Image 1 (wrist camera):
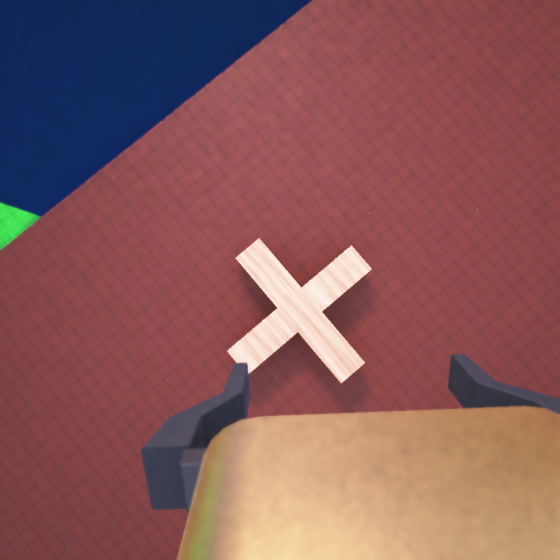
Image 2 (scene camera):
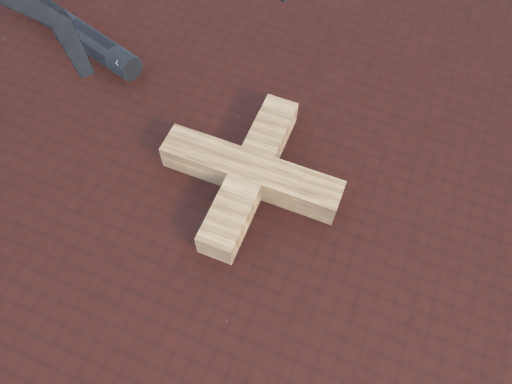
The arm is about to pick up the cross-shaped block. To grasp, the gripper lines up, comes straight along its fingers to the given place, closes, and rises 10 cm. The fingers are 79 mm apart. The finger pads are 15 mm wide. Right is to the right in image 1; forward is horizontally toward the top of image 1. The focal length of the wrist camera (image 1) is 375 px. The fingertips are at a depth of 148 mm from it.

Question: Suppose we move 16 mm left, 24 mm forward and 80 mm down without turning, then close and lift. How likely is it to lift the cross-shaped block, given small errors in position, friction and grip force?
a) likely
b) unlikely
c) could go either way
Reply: a
